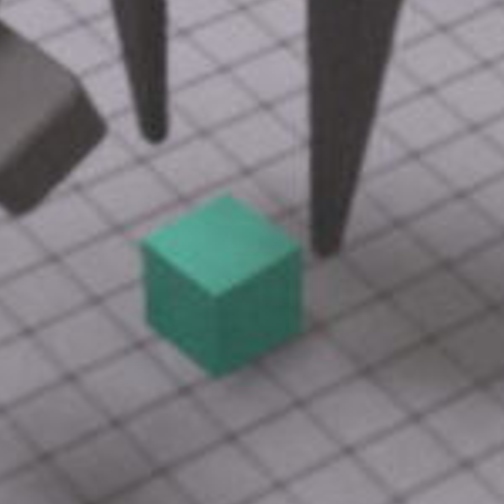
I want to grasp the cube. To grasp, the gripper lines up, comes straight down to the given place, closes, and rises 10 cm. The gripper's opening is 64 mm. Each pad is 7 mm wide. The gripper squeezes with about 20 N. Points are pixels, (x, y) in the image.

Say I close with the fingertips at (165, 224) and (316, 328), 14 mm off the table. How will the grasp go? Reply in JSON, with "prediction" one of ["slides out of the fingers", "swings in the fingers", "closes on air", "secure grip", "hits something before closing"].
{"prediction": "secure grip"}
